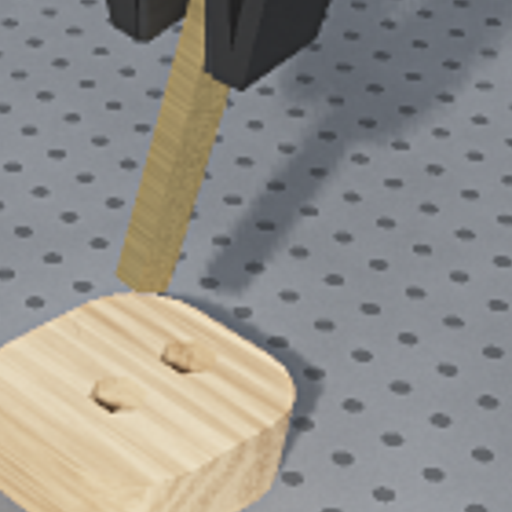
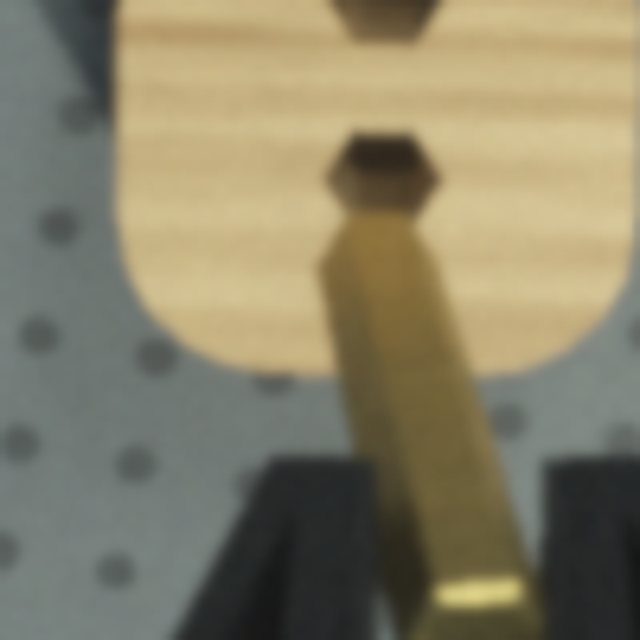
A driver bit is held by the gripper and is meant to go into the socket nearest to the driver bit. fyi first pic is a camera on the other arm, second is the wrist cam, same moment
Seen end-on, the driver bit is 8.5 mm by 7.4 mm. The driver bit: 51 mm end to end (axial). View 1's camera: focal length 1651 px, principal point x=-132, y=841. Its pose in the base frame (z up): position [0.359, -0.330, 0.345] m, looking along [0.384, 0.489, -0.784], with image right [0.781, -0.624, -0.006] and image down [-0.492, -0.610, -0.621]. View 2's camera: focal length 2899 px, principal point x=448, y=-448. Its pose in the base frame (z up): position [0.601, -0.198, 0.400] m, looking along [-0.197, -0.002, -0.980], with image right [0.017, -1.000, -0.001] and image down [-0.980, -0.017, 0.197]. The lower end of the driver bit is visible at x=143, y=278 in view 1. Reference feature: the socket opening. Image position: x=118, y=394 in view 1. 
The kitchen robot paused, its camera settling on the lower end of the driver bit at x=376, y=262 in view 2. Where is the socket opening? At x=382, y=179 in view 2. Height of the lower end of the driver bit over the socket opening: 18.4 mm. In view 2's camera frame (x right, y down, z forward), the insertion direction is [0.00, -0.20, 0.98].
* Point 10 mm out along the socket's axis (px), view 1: x=126, y=335
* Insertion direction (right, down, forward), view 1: [0.01, 0.62, 0.78]
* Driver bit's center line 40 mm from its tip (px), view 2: x=451, y=551
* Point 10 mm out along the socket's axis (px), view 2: x=379, y=237
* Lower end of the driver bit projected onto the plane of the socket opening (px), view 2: x=382, y=154
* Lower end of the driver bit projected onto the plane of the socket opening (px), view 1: x=128, y=389

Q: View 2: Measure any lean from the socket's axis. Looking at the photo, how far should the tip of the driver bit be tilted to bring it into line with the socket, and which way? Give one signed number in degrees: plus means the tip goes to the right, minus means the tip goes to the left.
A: 7.3°

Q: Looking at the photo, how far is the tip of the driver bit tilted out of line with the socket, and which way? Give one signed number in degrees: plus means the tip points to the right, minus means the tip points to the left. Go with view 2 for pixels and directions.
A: -7.3°

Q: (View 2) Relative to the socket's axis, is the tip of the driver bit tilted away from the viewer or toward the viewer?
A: Away

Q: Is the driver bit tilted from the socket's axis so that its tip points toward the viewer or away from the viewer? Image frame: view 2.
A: Away

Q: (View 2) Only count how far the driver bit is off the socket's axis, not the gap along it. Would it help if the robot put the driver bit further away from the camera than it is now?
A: Yes

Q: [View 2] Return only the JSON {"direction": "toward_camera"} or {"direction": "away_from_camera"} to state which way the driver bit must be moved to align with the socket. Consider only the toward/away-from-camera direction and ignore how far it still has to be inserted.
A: {"direction": "away_from_camera"}

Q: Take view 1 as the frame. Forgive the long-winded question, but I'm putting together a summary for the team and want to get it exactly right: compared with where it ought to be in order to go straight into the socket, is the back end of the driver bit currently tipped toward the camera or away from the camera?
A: Toward

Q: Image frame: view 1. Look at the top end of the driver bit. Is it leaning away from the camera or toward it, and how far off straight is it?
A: Toward the camera, 3.1 degrees
